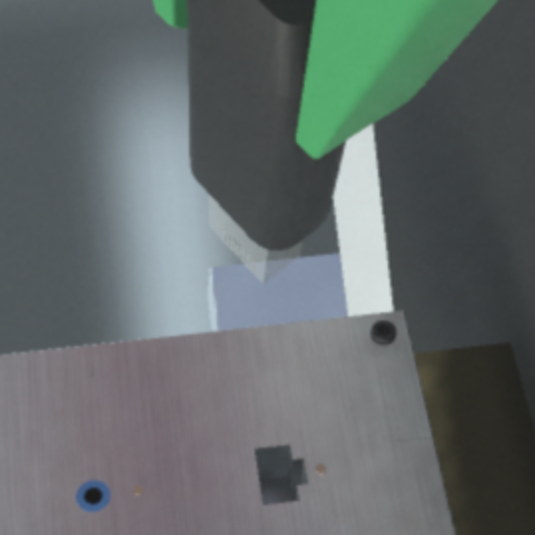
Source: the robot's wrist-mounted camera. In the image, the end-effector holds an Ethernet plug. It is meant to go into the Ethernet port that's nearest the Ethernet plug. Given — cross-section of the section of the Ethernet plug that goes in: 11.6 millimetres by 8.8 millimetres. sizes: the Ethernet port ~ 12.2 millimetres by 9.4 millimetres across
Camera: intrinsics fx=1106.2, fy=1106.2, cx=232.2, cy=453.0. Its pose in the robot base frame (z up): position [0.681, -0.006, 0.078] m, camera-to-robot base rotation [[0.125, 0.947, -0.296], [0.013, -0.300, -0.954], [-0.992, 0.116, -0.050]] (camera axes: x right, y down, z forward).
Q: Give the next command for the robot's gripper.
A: Tilt the Ethernet plug's back end 3 degrees to the left and 10 degrees further from the camera, pivoting on its leading end. Roll it 33 degrees clockwise, as seen from its back end. Shift the Ethernet plug 5 mm to the right and 3 mm nearer to the camera. Then guide it straight in.

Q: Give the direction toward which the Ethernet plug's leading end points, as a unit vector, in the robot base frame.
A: [-0.02, -1.00, 0.01]

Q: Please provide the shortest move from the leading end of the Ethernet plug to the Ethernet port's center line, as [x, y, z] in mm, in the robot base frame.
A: [3.4, 0.5, -4.9]

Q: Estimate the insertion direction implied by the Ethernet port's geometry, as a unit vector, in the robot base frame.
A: [0.15, -0.99, 0.00]

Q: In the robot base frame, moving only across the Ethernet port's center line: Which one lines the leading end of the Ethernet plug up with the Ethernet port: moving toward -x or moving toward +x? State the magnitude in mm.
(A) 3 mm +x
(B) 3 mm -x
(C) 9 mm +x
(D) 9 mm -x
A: A
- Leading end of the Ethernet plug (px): (253, 241)
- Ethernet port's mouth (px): (276, 474)
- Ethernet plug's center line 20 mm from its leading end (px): (261, 165)
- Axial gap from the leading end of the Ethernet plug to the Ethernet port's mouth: 71 mm
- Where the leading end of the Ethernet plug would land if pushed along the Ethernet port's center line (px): (249, 461)
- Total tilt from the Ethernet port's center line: 10 degrees
